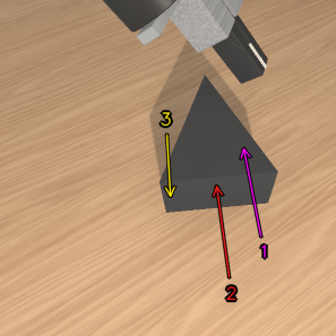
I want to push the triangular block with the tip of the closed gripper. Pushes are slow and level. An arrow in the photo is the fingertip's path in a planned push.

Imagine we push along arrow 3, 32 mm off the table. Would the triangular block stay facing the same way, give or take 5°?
No
